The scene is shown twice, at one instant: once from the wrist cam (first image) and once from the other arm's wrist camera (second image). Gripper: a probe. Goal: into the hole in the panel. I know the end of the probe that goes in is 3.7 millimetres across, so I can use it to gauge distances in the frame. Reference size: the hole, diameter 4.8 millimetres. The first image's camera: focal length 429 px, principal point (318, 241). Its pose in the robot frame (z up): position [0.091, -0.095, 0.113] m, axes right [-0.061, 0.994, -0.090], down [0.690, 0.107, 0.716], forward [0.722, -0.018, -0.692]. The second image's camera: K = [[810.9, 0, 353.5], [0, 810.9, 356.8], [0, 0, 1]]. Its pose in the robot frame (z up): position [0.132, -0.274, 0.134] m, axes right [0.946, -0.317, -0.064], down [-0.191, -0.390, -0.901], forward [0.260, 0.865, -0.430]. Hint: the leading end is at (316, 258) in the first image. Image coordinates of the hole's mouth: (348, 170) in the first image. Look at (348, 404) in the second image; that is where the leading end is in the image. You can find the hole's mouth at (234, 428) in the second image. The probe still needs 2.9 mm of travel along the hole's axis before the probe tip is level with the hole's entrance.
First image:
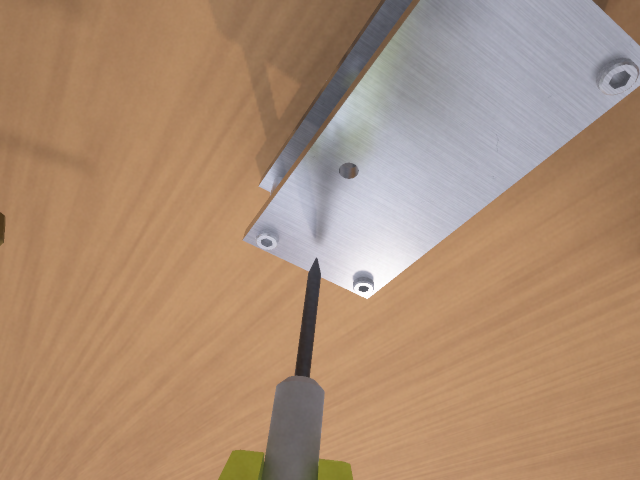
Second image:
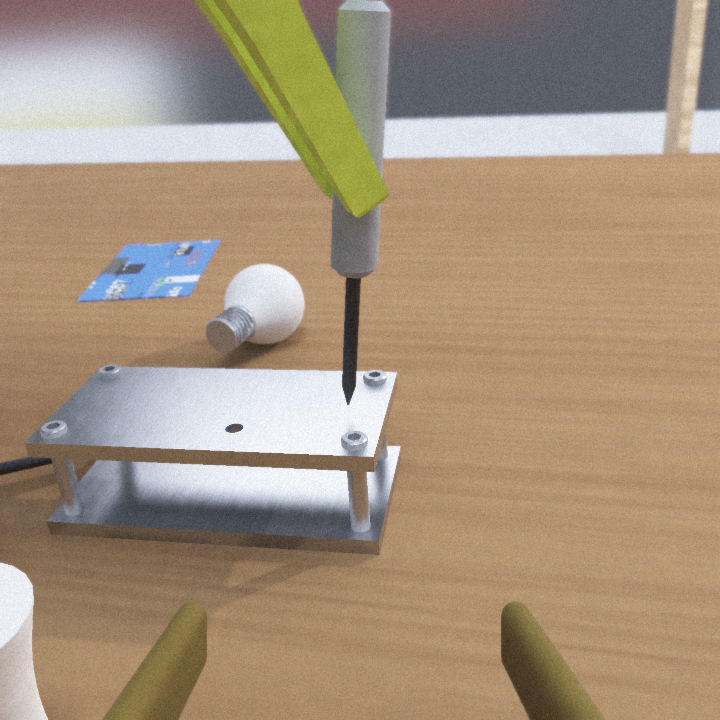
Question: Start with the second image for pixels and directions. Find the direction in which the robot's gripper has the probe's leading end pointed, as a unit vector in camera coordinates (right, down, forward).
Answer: [-0.04, 0.92, 0.40]
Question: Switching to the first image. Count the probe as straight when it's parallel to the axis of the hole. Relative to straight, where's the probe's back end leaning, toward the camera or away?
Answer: It's leaning away from the camera.
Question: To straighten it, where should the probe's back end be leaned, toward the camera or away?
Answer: It should be leaned toward the camera.
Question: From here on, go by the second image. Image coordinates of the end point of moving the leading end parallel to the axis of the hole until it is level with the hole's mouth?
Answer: (348, 414)
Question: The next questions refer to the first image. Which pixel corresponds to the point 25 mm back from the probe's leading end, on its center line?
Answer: (306, 339)
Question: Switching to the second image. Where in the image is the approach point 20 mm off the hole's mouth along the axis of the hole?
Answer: (224, 358)
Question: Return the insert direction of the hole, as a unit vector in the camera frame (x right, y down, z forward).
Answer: [0.06, 0.90, 0.43]
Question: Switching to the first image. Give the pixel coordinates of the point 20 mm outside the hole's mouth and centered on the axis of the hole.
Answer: (344, 228)
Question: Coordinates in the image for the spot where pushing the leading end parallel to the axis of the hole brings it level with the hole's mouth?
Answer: (317, 250)
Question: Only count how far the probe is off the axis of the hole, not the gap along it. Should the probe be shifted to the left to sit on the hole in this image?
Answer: No
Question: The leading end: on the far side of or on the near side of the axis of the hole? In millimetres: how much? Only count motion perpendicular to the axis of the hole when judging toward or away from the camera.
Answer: 29.2 mm to the far side
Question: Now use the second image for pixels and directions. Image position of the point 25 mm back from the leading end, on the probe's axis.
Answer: (351, 314)
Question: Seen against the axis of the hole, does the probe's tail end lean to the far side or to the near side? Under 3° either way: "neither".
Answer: neither
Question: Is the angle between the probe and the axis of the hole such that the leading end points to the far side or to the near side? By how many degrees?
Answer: 1° to the near side
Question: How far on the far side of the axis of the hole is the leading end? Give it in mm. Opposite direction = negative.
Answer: 0.1
